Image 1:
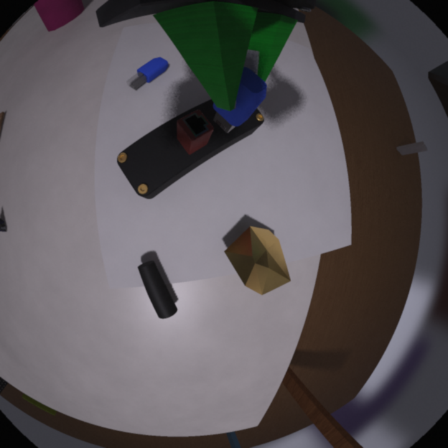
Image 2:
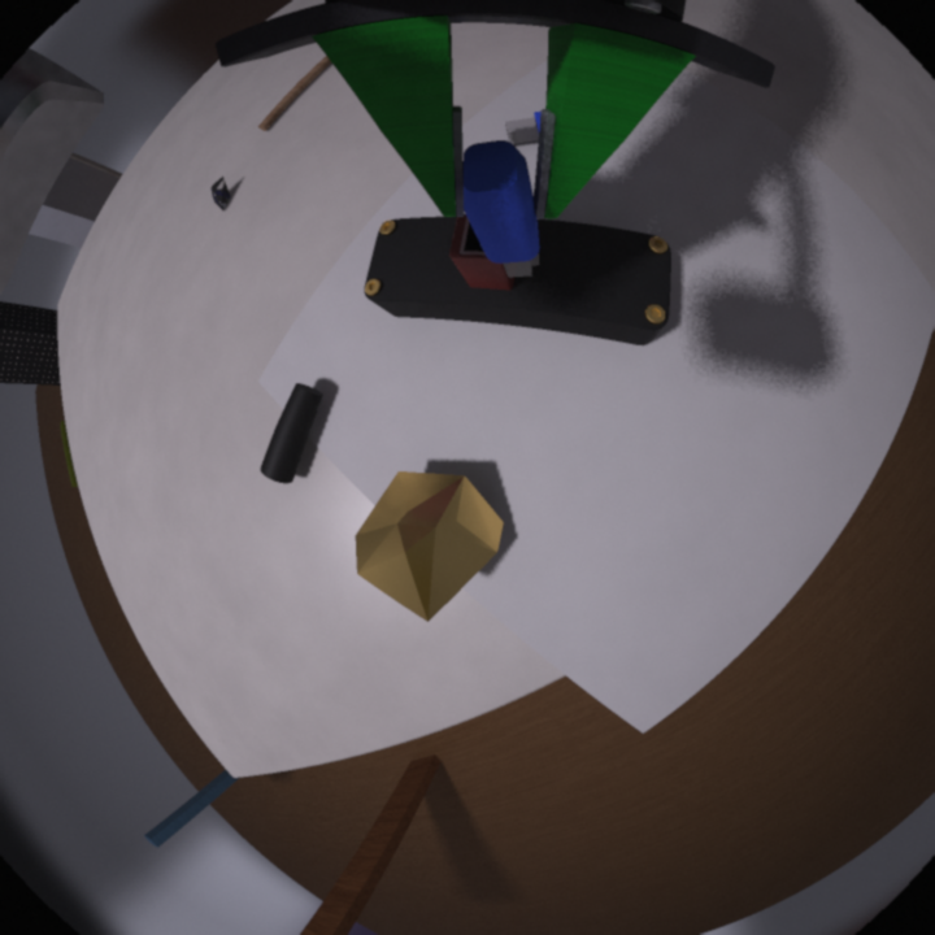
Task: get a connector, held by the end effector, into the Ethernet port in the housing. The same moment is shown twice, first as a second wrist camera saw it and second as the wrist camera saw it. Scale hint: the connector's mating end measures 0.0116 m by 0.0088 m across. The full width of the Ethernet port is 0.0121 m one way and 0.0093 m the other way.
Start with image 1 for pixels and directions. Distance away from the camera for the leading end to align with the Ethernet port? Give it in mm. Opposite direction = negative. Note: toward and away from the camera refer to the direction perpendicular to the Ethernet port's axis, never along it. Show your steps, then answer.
Image 1: leading end at (223, 123), Ethernet port at (195, 124)
Image 2: leading end at (519, 258), Ethernet port at (478, 234)
Let g be the gap along the axis, d the offset away from image 1's camera, and s the offset to the right in image 1
s ≈ 15.3 mm
In image 1 it looks 3.9 mm out along the axis: 0.47 g + 0.87 d - 0.13 s = 3.9
In image 2 it looks 7.8 mm across the axis (right is positive): 0.99 d + 0.14 s = 7.8
Solving: g = 2.0 mm, d = 5.7 mm
So: -5.7
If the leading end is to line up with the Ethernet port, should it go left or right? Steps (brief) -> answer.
Leading end at (223, 123), Ethernet port at (195, 124)
Gap along the axis ≈ 1.9 mm
Pushed straight in, it lands at (223, 125)
Its miss has a component of 26.1 px right
Scale that way ≈ 1.7 px/mm
Offset = 26.1 / 1.7 = 15.4 mm
So: Left
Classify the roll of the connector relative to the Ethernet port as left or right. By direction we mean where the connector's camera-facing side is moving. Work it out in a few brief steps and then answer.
Across its leading end, its midline runs from (216, 117) to (230, 130)
Matched to the Ethernet port, that would run from (218, 116) to (229, 131)
So it's rolled about 10° right
So: Right
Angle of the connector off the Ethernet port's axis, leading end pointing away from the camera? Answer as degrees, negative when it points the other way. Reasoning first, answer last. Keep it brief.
If it were straight, the connector would be seen about 31° from end-on
It's seen about 31° from end-on
Its top leans 31 - 31 = 0°
So: 0
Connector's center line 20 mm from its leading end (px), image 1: (233, 106)
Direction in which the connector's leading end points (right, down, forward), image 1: [-0.24, -0.06, 0.97]
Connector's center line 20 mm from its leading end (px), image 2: (508, 222)
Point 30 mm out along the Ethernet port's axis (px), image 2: (448, 175)
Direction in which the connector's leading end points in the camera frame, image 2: [0.25, -0.07, 0.97]
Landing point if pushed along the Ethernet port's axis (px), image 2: (520, 261)
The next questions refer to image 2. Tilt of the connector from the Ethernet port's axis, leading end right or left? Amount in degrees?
0 deg
